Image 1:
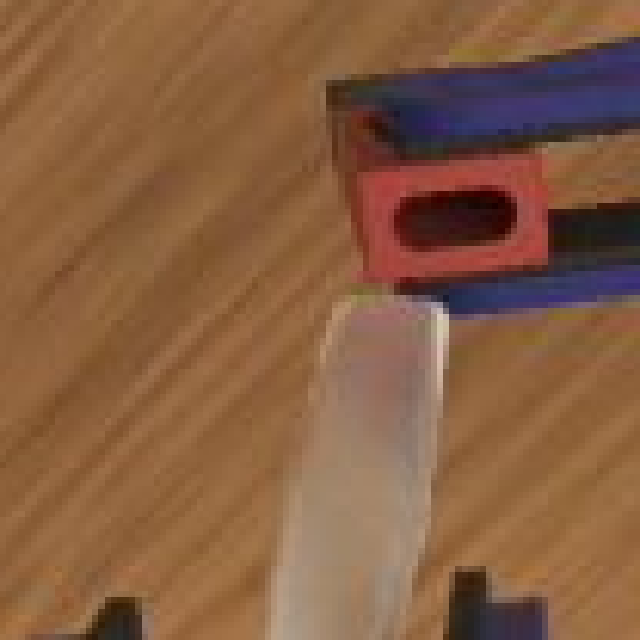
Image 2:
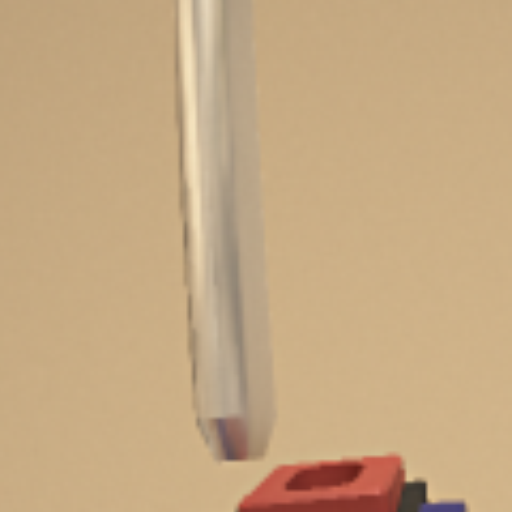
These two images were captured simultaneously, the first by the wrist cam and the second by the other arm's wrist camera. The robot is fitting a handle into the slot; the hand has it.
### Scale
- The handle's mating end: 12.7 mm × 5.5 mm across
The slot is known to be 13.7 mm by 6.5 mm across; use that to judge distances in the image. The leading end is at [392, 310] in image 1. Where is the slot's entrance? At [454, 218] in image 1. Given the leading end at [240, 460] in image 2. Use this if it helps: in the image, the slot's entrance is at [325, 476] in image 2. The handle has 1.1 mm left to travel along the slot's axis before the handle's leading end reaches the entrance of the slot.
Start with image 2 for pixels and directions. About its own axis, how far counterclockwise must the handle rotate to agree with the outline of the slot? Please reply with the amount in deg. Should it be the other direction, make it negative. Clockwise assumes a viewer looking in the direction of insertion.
8
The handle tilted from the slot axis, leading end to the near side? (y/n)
Yes
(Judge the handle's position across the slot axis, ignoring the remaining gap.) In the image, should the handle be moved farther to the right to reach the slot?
Yes
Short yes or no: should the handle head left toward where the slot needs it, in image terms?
No
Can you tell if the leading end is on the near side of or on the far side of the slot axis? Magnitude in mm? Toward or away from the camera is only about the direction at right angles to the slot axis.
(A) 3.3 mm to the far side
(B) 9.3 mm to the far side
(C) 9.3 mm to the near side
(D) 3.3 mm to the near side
B
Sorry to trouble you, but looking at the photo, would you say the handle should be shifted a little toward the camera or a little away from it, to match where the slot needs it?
toward
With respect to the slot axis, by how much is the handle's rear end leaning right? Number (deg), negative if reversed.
2
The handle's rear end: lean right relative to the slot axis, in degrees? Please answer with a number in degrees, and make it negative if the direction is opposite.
2
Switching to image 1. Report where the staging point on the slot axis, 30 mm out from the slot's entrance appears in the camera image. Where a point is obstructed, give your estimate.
[493, 297]
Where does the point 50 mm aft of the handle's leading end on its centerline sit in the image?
[357, 484]
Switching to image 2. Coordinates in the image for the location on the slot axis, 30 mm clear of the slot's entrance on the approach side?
[291, 143]
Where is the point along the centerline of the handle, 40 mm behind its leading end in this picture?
[216, 60]
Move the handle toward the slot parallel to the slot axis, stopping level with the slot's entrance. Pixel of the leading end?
[241, 472]
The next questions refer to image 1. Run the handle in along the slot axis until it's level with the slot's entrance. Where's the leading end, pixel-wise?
[391, 307]
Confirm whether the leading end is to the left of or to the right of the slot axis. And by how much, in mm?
Left, 10.0 mm
